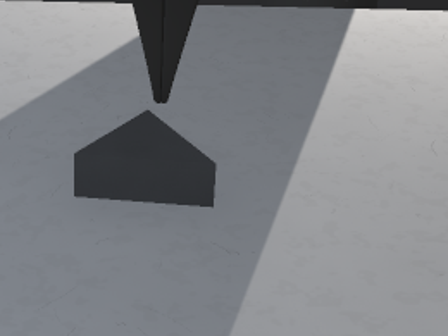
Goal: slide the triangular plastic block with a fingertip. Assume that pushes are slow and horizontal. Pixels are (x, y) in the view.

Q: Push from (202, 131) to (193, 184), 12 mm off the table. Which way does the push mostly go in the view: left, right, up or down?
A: down

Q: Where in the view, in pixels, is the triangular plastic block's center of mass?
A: (144, 162)

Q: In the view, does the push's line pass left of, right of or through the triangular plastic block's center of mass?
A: Right of it

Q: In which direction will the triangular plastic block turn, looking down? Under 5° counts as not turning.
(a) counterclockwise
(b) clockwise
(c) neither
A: b
